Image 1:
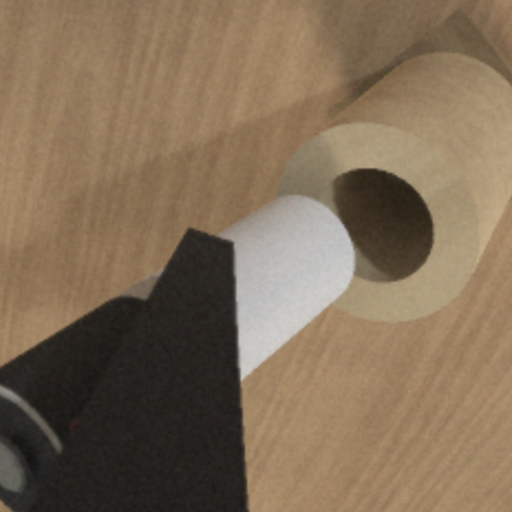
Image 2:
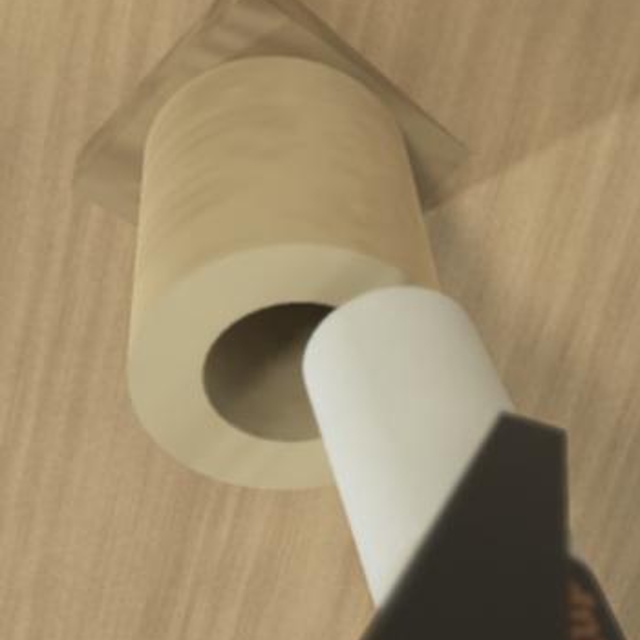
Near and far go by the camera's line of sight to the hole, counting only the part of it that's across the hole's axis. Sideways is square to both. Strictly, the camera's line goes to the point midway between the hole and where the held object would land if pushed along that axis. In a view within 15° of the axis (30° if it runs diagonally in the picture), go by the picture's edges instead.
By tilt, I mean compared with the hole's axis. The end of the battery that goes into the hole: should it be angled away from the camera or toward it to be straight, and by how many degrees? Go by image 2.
Away from the camera, 2°

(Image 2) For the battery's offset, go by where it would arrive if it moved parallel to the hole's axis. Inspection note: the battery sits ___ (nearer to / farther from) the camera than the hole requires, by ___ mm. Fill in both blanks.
Nearer to, 3.4 mm

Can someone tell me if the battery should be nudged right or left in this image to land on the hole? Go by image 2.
It should be nudged left.

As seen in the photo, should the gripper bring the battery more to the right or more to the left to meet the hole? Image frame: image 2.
It should bring it more to the left.

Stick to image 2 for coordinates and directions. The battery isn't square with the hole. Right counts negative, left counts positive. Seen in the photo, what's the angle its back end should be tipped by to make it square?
7°
